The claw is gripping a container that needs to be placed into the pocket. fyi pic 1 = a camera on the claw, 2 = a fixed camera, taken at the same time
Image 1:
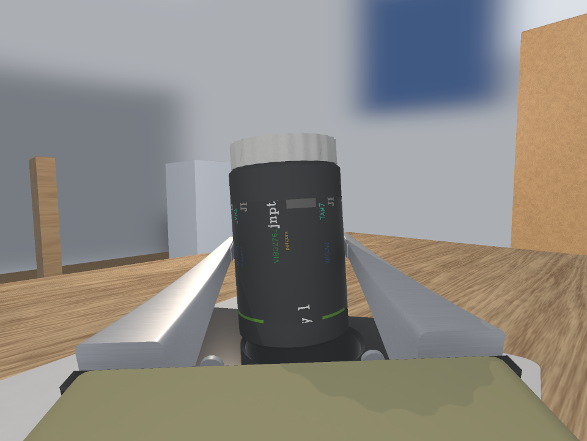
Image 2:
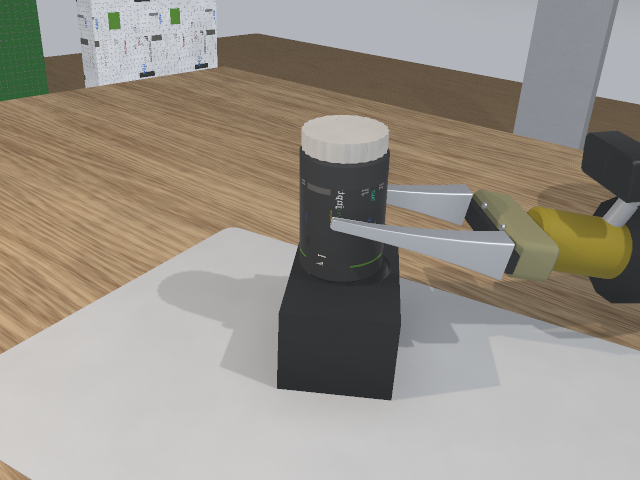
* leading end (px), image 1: (294,328)
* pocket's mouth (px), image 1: (302,339)
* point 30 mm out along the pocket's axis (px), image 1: (302,281)
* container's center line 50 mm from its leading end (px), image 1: (288,232)
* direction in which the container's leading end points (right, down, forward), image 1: [0.06, 1.00, 0.04]
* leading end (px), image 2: (340,261)
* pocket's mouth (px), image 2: (346,263)
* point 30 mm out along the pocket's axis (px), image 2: (349,224)
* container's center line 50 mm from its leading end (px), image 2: (343,195)
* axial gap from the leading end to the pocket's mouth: 4 mm
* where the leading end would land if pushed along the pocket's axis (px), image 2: (340,266)
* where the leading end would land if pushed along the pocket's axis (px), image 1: (294,335)
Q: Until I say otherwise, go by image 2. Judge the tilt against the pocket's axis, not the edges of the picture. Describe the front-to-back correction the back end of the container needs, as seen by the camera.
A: Leaning away from the camera
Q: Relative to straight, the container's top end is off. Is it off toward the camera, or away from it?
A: toward
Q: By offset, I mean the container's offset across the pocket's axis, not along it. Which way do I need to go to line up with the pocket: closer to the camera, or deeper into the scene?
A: Deeper into the scene.
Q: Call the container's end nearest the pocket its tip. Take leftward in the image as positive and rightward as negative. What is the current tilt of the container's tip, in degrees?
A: -2°
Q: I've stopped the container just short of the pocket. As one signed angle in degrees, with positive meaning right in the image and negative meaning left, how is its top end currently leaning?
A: -2°
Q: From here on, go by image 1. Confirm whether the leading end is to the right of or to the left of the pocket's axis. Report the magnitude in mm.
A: left, 4 mm
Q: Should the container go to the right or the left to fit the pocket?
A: It should go to the right.
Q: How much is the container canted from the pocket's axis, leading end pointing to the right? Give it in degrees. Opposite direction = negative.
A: 3
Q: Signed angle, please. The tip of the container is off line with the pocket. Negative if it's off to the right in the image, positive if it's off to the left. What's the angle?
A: -3°
